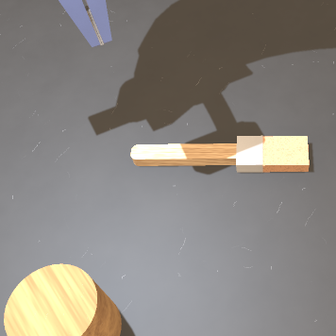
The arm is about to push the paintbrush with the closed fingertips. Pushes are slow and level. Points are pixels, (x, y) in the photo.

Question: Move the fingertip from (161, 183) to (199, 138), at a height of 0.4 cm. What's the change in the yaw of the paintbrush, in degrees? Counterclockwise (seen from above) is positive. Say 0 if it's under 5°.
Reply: -30
